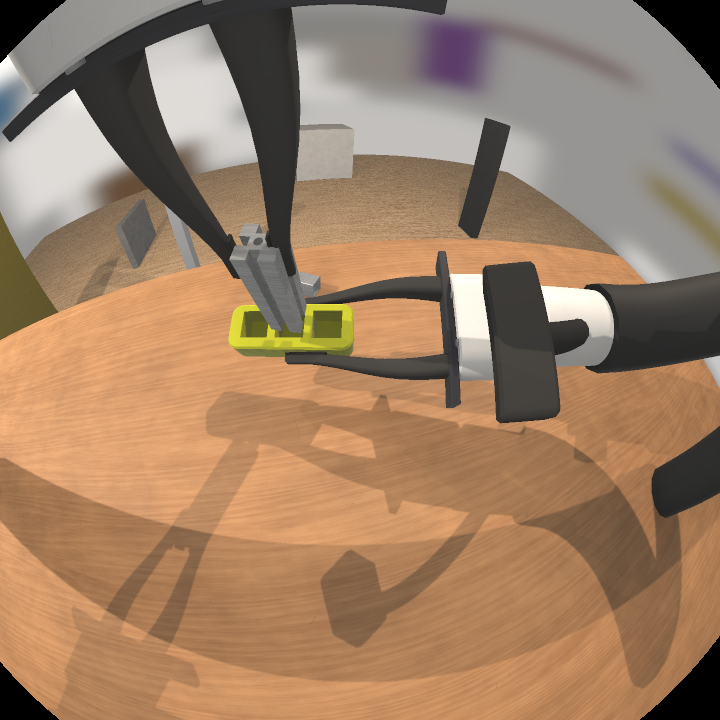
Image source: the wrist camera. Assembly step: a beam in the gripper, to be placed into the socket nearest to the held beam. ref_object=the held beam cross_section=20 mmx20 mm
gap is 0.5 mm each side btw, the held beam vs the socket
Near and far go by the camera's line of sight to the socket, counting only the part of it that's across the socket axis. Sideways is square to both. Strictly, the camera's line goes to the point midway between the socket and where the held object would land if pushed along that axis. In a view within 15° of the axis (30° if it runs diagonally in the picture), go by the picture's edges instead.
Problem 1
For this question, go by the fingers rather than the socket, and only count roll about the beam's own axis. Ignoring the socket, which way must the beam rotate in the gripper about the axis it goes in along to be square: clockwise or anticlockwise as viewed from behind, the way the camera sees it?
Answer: anticlockwise

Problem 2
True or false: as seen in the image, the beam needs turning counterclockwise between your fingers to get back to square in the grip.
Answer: True

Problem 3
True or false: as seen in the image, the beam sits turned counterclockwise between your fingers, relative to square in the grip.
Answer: False

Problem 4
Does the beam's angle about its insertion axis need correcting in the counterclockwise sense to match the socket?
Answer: Yes.

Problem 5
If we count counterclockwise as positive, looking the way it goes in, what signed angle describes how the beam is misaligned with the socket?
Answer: -7°

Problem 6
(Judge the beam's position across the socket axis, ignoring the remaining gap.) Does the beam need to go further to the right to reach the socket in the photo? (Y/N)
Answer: N

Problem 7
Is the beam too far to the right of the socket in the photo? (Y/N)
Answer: Y

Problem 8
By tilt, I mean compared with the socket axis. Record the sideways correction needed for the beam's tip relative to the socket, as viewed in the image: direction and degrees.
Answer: Right, 3°

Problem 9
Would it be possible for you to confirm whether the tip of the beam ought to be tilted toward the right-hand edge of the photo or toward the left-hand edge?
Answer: It ought to be tilted toward the right-hand edge.

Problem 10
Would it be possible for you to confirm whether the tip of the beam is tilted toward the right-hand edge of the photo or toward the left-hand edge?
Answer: It is tilted toward the left-hand edge.

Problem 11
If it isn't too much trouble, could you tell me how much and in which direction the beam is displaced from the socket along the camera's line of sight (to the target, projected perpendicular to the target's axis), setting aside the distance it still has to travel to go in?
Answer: 2.8 mm toward the camera
